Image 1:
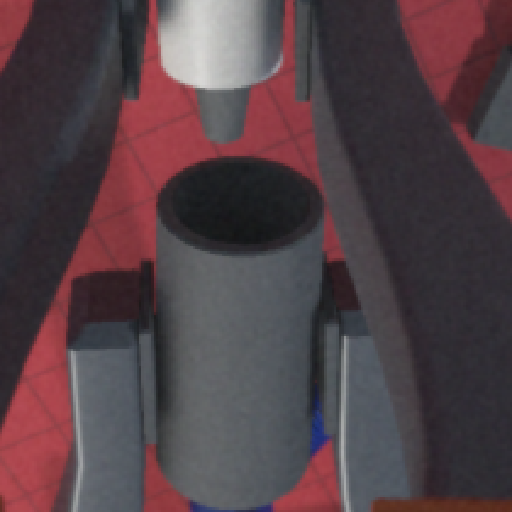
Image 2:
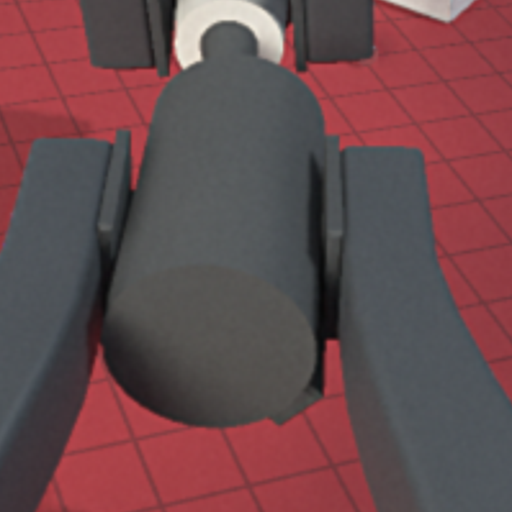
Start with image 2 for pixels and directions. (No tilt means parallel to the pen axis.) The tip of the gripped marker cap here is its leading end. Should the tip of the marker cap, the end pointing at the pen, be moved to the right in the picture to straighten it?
No
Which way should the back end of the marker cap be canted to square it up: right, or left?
It should be canted right.
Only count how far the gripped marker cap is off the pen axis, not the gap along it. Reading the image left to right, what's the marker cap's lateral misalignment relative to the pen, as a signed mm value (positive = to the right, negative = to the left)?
+2 mm
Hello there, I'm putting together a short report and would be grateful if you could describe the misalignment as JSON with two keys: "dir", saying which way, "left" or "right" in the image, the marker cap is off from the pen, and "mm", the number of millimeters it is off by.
{"dir": "right", "mm": 2}
